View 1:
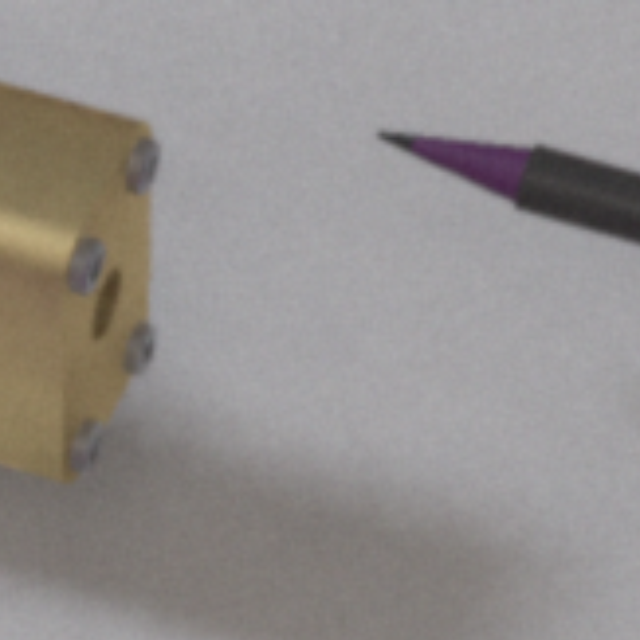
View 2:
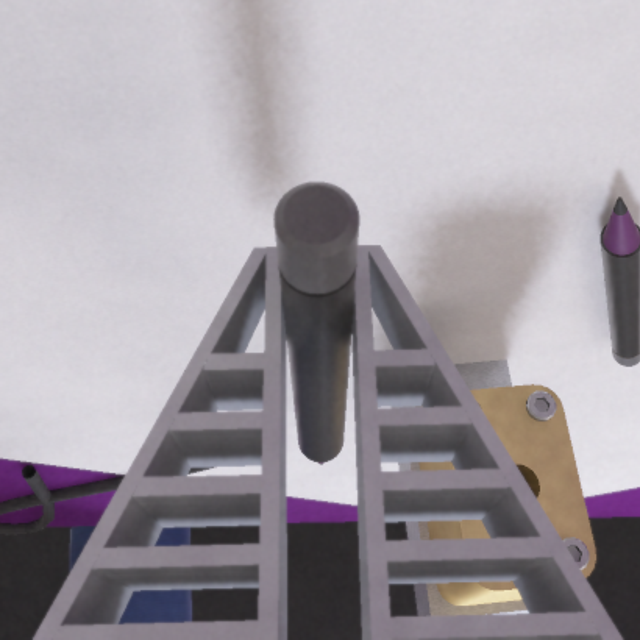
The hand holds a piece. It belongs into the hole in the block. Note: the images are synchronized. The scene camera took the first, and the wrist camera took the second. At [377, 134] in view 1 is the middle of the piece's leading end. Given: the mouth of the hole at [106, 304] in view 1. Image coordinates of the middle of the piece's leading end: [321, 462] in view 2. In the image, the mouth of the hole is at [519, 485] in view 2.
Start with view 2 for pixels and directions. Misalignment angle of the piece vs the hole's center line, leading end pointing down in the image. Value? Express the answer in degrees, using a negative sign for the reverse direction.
1.4
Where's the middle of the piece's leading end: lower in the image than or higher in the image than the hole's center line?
Higher
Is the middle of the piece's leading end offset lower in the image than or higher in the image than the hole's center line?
Higher
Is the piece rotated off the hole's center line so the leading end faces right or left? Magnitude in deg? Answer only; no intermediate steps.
Right, 0.6°
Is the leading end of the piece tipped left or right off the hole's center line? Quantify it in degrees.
Right, 0.6°
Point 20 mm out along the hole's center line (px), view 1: [261, 348]
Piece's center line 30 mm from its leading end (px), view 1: [605, 199]
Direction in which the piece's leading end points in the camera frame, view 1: [-0.92, -0.32, 0.24]
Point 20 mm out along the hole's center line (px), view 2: [538, 468]
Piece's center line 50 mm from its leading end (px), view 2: [320, 391]
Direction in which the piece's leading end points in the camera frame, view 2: [0.00, 0.51, 0.86]
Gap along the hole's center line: 19 mm
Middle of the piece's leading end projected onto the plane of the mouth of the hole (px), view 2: [320, 479]
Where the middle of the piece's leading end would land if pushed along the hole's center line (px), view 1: [236, 95]
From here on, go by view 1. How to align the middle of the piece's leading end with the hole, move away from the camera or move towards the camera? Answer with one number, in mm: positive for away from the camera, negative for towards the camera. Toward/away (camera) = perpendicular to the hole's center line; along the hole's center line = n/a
-34
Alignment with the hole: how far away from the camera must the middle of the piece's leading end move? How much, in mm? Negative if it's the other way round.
-34
